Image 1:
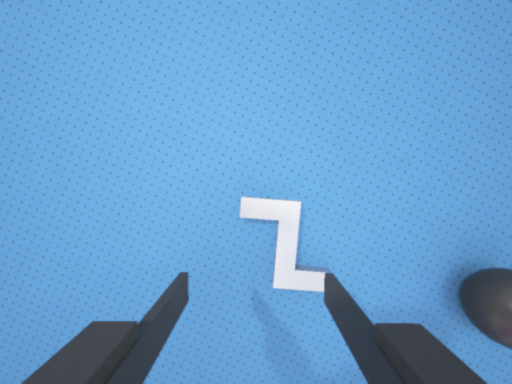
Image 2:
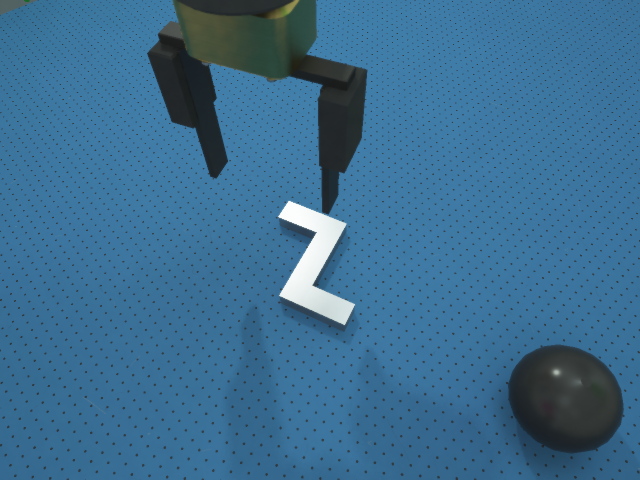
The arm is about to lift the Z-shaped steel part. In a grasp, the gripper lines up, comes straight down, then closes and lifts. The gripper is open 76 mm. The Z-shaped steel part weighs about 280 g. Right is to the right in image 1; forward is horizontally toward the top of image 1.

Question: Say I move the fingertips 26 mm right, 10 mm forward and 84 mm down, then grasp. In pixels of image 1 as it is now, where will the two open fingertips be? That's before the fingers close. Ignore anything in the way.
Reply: (244, 232) and (324, 232)

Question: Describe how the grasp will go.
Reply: It's held firmly, and lifts cleanly.

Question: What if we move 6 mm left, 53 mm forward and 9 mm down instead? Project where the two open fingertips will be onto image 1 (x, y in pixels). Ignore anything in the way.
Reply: (181, 191) and (310, 192)

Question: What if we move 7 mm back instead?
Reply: (188, 298) and (323, 299)

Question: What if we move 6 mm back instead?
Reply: (188, 295) and (323, 296)

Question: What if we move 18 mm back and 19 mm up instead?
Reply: (176, 342) and (335, 343)

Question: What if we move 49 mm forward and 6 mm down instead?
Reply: (190, 199) and (322, 200)

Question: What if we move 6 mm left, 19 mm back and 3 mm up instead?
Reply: (177, 322) and (314, 323)

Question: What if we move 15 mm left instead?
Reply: (161, 286) and (296, 287)
